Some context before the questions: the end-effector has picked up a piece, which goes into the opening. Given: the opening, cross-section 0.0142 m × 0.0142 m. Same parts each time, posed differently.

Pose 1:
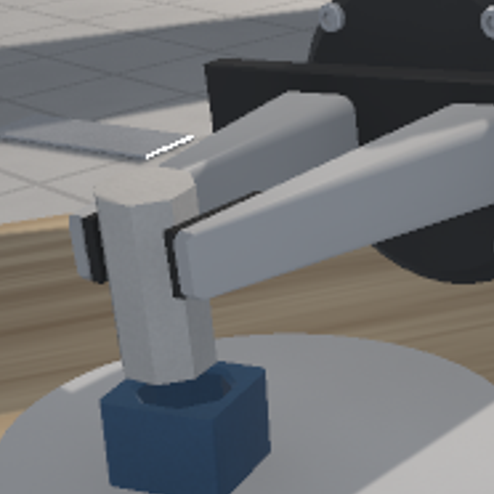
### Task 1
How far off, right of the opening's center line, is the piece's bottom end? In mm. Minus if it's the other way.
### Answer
-1.9
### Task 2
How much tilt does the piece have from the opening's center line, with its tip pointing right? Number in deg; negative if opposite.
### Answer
2
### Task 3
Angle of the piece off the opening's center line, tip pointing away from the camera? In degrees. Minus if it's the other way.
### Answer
3
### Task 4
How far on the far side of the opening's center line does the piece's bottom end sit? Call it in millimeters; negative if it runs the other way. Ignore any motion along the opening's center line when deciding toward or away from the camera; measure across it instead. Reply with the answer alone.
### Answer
-8.3

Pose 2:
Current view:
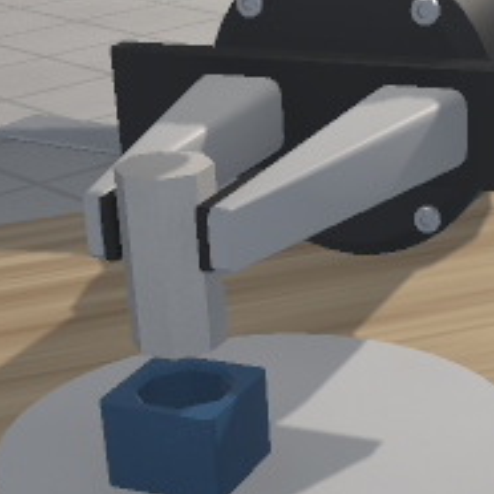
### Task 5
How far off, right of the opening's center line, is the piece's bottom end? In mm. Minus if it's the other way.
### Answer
0.1
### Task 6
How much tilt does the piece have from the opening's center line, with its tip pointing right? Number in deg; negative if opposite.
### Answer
0
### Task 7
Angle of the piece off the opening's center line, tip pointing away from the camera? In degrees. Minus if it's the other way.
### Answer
0
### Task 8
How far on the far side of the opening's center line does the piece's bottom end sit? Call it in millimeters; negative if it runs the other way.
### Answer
-0.2

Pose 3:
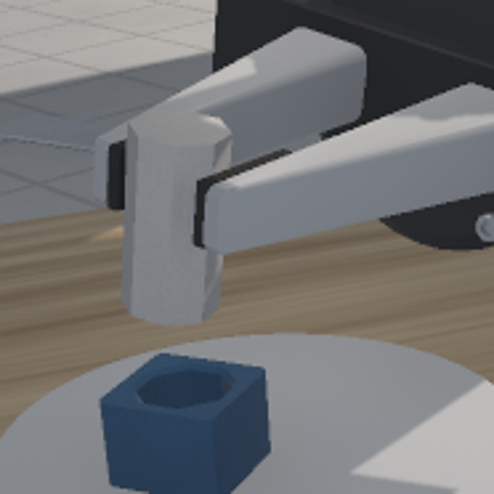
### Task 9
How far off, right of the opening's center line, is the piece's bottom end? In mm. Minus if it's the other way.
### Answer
-0.9
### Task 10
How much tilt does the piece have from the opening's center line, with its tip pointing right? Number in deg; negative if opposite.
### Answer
-8
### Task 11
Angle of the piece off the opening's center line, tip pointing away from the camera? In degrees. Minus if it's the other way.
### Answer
6
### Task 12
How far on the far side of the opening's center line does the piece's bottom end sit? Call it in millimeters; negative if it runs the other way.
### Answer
-2.0

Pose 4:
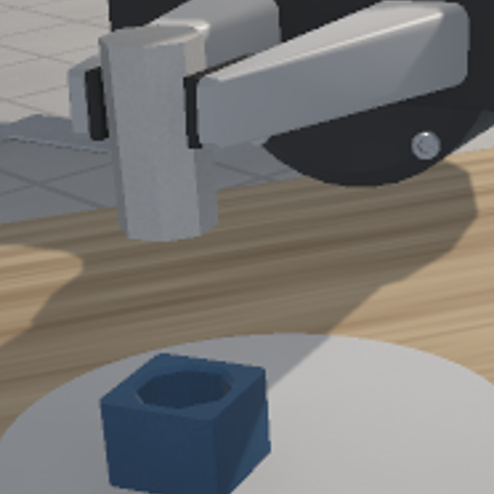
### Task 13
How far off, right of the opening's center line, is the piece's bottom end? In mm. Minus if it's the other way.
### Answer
0.0
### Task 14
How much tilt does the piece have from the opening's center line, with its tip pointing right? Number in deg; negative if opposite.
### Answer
0
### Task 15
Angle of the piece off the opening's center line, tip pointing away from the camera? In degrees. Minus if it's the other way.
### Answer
0
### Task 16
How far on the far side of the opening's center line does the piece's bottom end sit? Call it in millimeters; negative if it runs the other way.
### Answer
0.1

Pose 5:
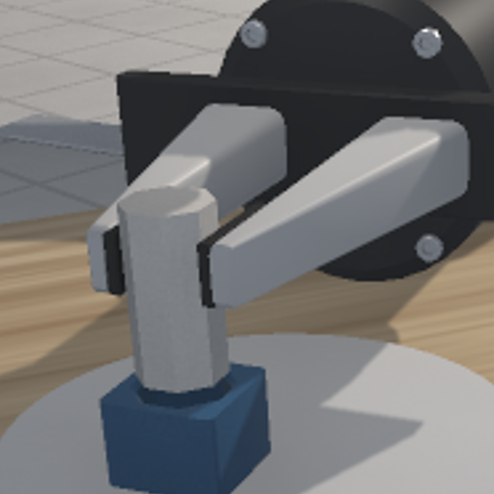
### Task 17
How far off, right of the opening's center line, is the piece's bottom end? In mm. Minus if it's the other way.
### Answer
0.0
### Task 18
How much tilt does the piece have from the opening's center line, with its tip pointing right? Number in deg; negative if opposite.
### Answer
0
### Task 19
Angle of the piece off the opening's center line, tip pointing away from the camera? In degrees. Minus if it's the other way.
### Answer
0
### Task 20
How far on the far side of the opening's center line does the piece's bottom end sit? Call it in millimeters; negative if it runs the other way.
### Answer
0.0

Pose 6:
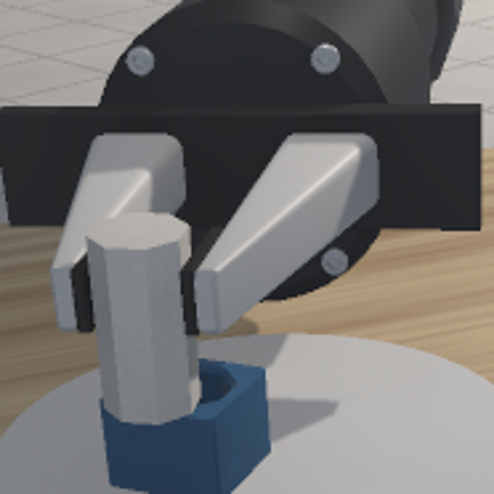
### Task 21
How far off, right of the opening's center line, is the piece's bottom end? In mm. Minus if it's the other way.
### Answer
-5.0
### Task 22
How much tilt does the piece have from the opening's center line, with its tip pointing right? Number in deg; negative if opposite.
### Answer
-1
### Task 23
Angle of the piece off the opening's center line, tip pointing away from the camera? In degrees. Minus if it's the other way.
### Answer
3
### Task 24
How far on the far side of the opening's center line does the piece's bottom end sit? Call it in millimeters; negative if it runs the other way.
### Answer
-6.8

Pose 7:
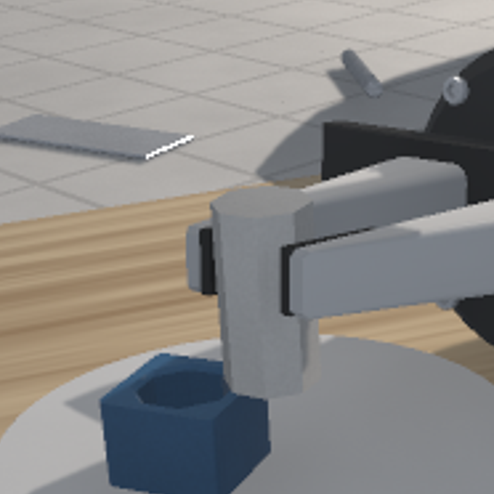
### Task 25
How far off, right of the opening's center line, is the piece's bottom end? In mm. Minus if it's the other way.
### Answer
13.7
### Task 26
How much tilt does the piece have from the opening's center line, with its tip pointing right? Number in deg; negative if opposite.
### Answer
0
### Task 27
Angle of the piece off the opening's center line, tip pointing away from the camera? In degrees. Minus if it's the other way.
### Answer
0
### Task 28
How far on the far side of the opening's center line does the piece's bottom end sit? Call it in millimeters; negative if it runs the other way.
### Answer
-8.2

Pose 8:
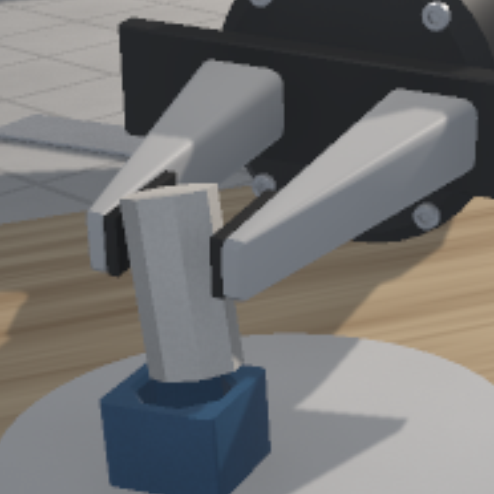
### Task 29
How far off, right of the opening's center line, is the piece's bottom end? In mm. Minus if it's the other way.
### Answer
2.3
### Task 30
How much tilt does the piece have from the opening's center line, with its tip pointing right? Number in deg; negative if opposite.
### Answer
4
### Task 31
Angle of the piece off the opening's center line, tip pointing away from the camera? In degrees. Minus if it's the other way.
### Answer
-11
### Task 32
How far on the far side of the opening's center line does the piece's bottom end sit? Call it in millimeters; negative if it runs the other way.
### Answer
-0.9
